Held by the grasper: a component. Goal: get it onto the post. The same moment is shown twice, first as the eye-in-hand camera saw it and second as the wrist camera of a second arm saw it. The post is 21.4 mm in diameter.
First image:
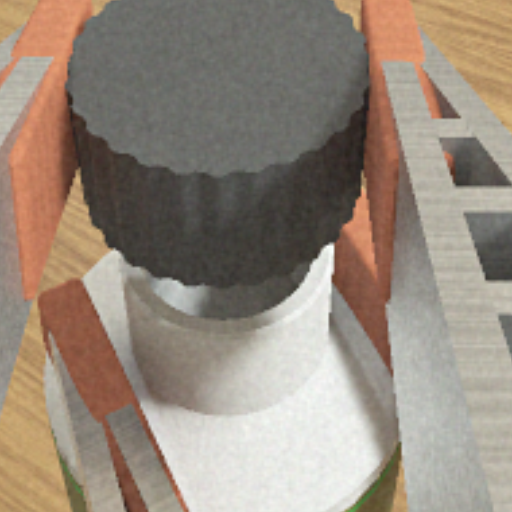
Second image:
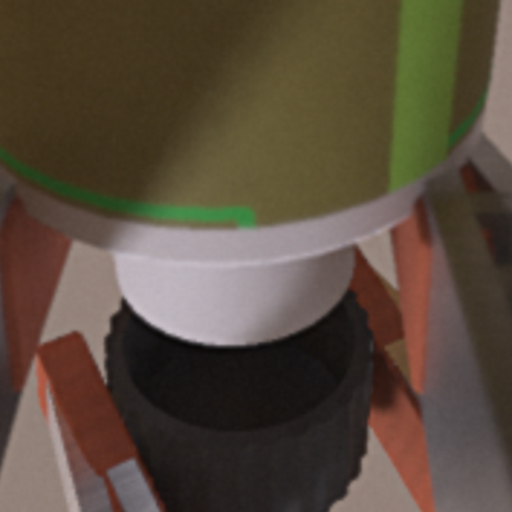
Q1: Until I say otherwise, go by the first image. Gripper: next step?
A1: It's lined up and straight, so guide it straight on.
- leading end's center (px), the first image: (223, 173)
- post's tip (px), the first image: (226, 244)
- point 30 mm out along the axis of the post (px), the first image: (218, 13)
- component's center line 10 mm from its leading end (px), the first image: (220, 96)
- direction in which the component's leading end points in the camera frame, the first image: [-0.03, 0.76, 0.65]
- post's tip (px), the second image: (235, 259)
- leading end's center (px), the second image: (239, 337)
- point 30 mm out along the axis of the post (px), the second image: (243, 465)
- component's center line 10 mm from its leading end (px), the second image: (241, 405)
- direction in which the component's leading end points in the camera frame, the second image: [0.00, -0.81, -0.59]
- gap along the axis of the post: 10 mm
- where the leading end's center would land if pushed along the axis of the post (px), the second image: (236, 258)
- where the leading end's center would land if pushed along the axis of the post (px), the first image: (226, 243)
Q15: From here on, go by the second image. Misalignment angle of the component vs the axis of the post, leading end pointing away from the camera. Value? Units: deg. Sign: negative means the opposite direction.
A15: 0.0
